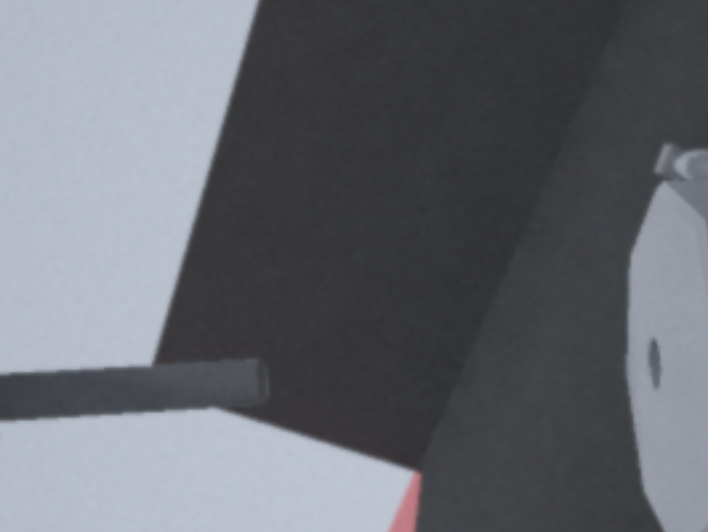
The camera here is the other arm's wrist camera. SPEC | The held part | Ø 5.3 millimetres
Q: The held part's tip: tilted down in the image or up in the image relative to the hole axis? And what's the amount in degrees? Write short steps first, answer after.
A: Tip at [267, 381]
20 mm back along its center line: [82, 392]
If it were straight, that would be at [82, 392]
The difference has a component of 0.0 px up in the image
At about 9.01 px/mm, that's 0.0 / 9.01 = 0.0 mm
Its rear end leans asin(0.0 / 20) = 0° that way
Final answer: 0°

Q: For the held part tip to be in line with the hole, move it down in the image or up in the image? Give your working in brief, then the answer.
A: Tip at [267, 381], hole at [653, 364]
Gap along the axis ≈ 44.5 mm
Pushed straight in, it lands at [649, 359]
Its miss has a component of 5.4 px up in the image
Scale that way ≈ 8.44 px/mm
Offset = 5.4 / 8.44 = 0.6 mm
Final answer: down

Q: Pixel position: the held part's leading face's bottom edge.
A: [268, 398]

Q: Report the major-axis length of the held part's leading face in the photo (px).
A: 33 px

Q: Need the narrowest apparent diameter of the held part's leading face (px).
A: 3 px

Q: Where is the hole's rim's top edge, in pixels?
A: [652, 338]

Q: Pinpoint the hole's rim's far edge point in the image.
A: [647, 364]

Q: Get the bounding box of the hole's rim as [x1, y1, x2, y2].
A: [647, 338, 660, 389]
